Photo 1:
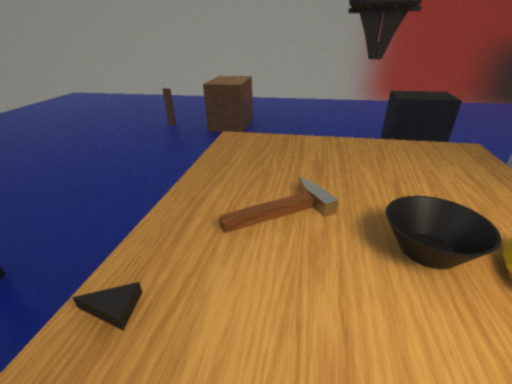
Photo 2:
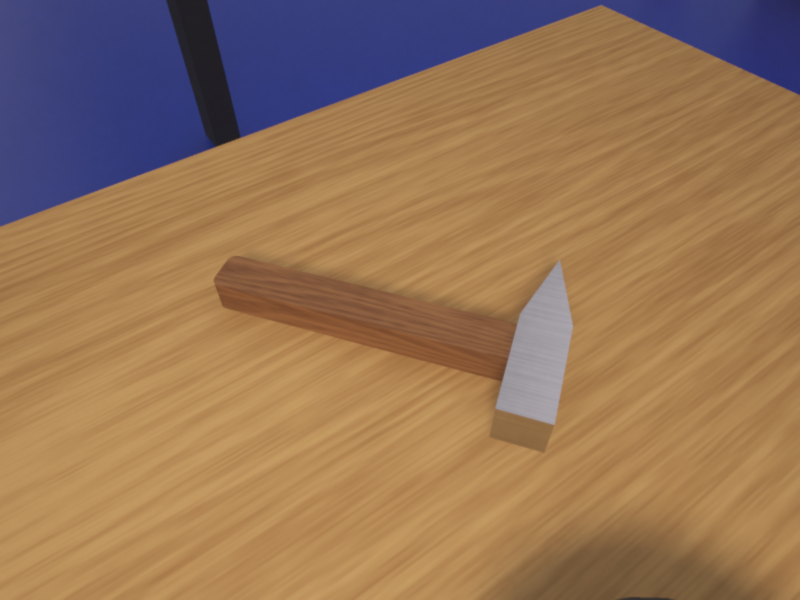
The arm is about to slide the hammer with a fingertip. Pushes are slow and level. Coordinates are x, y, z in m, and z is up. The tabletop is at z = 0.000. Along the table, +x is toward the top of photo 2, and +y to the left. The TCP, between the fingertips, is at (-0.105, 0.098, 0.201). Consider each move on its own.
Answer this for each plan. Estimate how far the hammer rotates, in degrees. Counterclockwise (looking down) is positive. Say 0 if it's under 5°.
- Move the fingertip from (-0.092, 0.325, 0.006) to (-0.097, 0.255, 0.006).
-20
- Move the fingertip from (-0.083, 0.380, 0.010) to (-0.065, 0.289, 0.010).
-23
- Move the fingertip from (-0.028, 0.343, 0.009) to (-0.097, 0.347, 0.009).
25
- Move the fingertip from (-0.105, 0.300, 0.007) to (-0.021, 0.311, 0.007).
-31
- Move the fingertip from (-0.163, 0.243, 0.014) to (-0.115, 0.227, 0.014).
0
